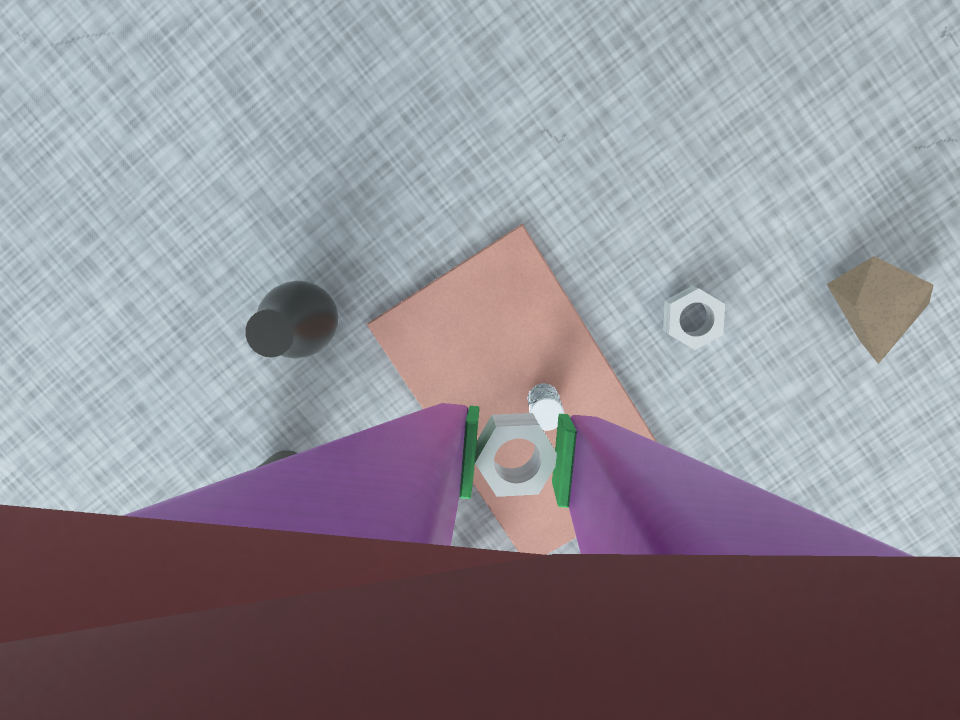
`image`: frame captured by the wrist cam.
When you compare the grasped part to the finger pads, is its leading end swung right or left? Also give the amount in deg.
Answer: 8 degrees left
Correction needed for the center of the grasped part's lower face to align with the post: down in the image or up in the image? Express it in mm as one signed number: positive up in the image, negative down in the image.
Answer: -4
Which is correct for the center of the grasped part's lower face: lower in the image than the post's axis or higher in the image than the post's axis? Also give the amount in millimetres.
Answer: 4 mm higher
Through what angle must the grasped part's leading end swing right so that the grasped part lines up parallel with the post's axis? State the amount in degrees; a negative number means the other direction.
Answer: 7
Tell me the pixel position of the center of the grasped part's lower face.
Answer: (512, 447)
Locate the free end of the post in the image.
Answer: (547, 414)
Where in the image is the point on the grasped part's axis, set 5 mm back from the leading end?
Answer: (515, 455)
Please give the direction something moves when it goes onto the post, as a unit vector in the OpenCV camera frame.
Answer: [0.03, -0.19, 0.98]
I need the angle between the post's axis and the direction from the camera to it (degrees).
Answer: 16
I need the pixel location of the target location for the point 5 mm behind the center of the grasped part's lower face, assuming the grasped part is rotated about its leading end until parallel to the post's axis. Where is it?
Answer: (512, 454)
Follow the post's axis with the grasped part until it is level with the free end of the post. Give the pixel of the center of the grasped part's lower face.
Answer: (510, 399)
